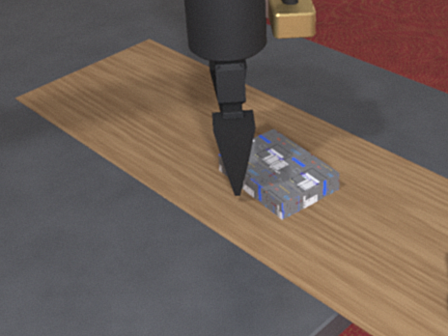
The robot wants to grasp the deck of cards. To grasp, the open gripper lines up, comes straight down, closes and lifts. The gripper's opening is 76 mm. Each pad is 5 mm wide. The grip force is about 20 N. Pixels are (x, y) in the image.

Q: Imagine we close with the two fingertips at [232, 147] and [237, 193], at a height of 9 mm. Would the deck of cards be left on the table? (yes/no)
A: yes
